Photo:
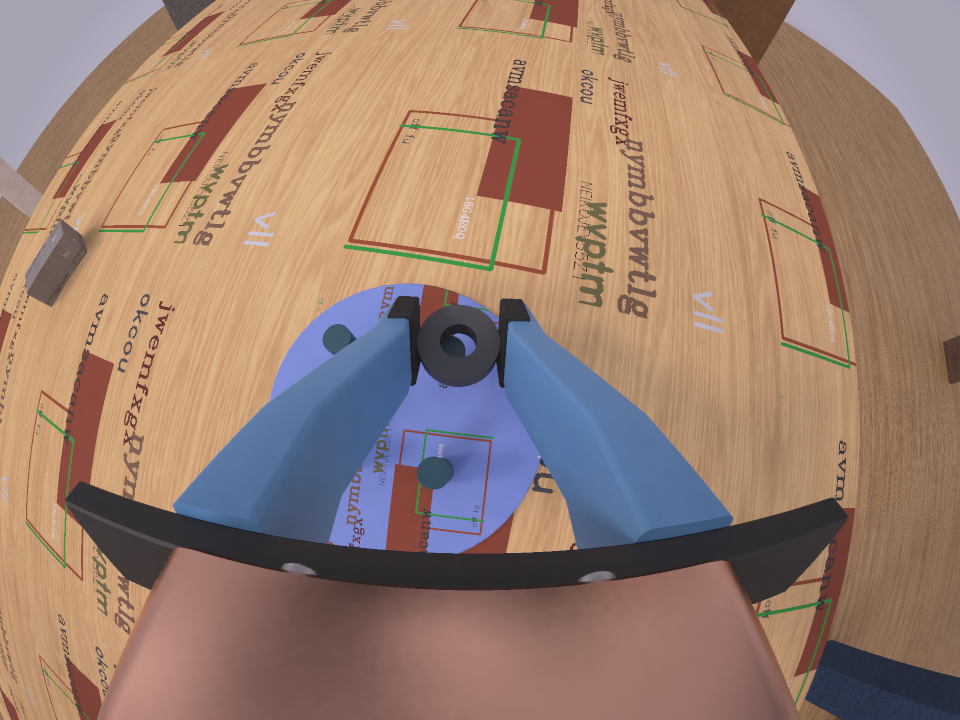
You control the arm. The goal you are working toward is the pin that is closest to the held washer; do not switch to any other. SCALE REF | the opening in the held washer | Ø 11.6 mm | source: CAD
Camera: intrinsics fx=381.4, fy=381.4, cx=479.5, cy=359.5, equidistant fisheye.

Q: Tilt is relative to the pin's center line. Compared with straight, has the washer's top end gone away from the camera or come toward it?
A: Away

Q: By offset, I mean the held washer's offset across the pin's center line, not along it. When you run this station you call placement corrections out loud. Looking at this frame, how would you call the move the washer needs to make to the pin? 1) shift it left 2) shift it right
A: 1

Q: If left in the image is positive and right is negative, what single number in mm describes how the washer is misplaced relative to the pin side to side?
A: -3.0 mm
